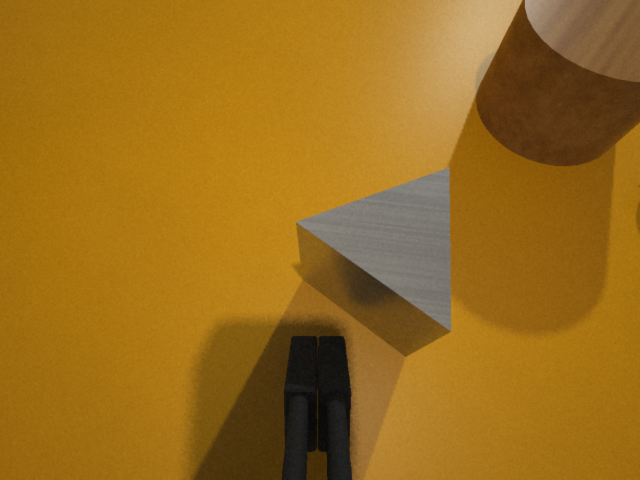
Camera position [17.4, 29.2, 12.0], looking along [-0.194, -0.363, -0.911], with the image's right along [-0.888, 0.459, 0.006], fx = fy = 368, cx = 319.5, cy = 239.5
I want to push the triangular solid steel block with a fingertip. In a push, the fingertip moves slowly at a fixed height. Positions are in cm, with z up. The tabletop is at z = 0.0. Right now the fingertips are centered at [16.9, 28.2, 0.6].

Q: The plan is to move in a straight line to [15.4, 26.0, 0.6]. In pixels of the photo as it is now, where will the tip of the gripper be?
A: [328, 275]

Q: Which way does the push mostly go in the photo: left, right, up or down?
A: up

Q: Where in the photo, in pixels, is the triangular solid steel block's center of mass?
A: [382, 266]

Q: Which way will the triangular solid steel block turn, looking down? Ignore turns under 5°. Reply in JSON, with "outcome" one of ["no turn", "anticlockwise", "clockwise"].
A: {"outcome": "clockwise"}

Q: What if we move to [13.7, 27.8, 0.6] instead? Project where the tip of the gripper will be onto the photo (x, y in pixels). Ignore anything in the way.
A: [402, 303]

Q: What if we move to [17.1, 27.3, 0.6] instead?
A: [298, 339]
